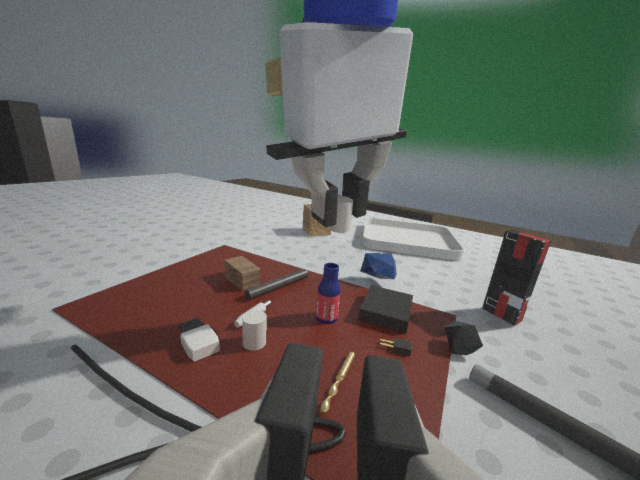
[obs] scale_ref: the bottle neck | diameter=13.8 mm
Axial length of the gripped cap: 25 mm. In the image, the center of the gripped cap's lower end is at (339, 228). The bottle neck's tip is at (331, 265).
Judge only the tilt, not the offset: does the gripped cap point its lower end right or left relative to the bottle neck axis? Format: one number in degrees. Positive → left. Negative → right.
-1

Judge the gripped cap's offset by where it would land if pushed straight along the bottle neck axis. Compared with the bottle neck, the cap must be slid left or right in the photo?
Left

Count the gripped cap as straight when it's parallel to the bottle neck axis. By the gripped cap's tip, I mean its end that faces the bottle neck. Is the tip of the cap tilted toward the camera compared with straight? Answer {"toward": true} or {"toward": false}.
{"toward": false}

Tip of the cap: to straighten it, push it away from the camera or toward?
Toward

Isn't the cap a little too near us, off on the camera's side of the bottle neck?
Yes
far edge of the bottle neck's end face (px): (331, 262)
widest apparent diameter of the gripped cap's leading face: 22 px
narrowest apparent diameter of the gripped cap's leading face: 9 px
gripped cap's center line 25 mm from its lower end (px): (341, 200)
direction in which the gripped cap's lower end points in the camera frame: [-0.04, 0.89, 0.46]
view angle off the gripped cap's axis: 65°
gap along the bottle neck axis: 36.7 mm
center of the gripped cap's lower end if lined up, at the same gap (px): (335, 226)
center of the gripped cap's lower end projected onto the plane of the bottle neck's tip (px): (335, 267)
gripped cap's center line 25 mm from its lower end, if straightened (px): (342, 198)
